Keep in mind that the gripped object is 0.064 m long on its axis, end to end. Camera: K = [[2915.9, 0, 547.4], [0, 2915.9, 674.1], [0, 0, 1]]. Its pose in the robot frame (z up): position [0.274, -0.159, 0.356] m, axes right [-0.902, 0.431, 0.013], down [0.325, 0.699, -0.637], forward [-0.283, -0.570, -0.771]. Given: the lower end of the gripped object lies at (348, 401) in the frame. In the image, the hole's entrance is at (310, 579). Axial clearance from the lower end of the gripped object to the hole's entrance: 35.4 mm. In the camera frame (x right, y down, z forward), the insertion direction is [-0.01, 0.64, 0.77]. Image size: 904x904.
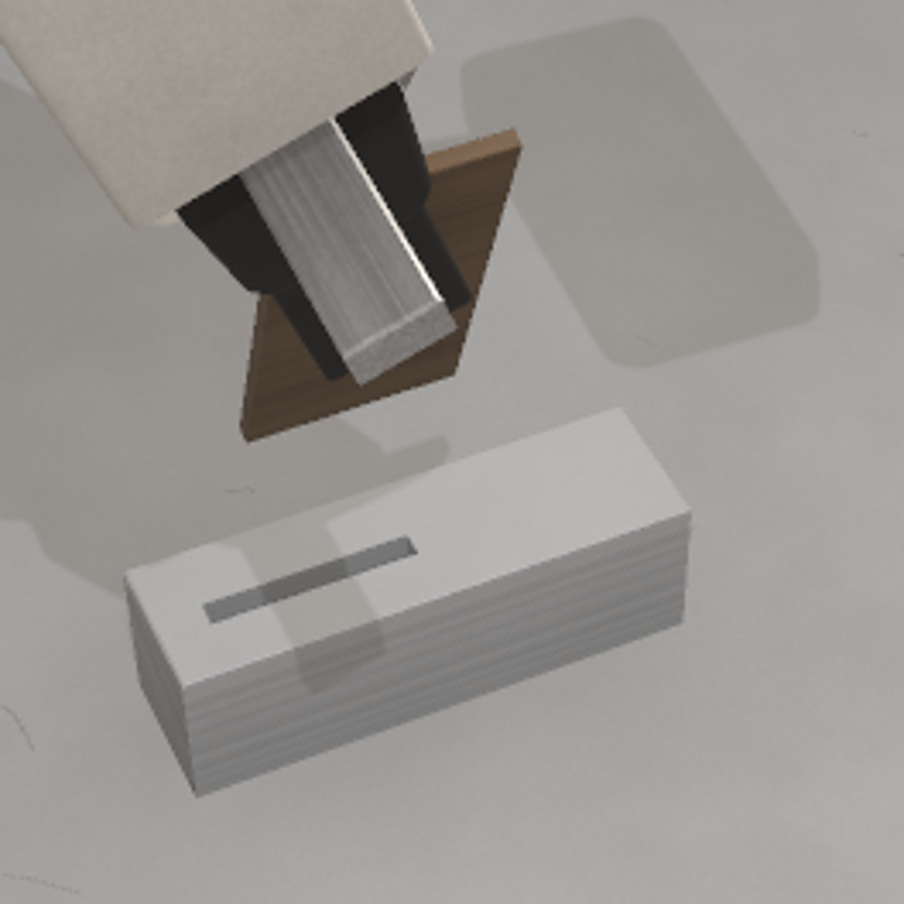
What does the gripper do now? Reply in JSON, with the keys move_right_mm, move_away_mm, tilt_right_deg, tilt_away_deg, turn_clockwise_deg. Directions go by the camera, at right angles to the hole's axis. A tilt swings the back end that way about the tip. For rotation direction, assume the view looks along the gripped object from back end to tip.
{"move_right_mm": -7.1, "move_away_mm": -1.5, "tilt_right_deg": -7, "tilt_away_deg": 20, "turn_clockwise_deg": 0}

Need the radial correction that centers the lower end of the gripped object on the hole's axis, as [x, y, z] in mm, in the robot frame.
[7.2, -1.0, 0.0]

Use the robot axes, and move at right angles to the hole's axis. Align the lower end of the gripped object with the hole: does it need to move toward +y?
No

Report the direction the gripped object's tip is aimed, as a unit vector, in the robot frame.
[-0.01, -0.35, -0.94]
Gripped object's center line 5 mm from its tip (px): (351, 386)
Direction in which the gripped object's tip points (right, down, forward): [-0.16, 0.35, 0.92]
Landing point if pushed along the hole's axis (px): (357, 568)
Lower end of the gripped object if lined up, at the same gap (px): (298, 412)
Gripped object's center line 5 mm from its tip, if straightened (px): (346, 376)
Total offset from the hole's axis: 7.3 mm
